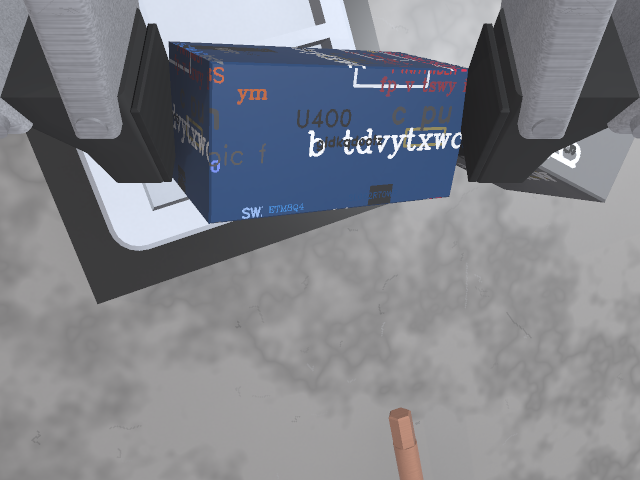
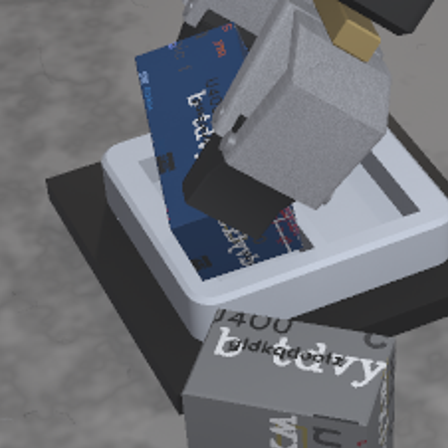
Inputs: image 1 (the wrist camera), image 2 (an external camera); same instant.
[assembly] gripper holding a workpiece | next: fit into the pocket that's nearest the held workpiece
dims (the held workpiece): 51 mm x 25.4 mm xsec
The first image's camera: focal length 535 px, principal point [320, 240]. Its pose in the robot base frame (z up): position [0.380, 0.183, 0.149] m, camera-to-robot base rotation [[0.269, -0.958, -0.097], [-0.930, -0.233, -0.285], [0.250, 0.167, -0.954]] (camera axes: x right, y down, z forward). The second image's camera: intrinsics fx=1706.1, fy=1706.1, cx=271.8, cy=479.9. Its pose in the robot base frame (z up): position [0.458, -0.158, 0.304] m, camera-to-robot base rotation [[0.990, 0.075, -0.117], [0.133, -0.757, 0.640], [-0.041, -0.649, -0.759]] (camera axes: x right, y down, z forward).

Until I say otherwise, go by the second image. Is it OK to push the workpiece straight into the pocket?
No. Swing the workpiece's tail end 14 degrees to the right and 16 degrees away from the viewer, pivoting on its leading end. Twist it 16 degrees anticlockwise, as seen from its tail end. Shift the workpiece 3 mm to the left and 9 mm away from the viewer. Then push it straight in.

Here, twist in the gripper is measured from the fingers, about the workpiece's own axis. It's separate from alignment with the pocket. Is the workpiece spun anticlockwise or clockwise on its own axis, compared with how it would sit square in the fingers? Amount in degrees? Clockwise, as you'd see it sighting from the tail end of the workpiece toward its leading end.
clockwise, 6 degrees

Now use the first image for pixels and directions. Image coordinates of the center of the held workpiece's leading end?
[292, 110]

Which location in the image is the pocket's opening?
[242, 123]

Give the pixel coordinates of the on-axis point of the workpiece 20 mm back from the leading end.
[339, 135]

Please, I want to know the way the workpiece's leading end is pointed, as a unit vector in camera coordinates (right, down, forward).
[-0.47, -0.41, 0.78]

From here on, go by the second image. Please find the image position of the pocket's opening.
[223, 203]

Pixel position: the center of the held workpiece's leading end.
[233, 179]

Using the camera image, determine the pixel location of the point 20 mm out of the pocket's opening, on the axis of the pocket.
[218, 140]

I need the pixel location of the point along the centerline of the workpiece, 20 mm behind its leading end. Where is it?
[208, 133]

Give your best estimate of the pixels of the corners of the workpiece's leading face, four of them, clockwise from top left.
[167, 115], [262, 82], [303, 248], [202, 282]

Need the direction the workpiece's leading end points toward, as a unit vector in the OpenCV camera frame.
[0.27, 0.39, 0.88]

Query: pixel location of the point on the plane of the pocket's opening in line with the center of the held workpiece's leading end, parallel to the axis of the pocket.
[236, 225]

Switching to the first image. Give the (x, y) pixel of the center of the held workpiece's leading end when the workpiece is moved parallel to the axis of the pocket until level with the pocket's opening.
[279, 114]
